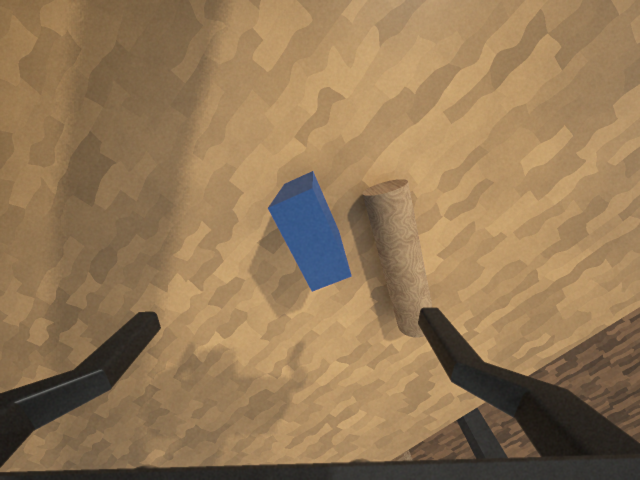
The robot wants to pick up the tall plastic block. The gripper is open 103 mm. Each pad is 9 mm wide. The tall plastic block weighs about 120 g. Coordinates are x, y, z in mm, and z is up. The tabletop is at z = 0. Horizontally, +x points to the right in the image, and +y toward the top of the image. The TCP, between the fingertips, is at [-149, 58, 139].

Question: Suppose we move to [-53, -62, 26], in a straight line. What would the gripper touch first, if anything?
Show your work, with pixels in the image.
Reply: Path of the gripper's tip: [290, 318] to [400, 339]
Height above the table: 139 mm to 26 mm
Nothing is in the way.
Answer: Nothing
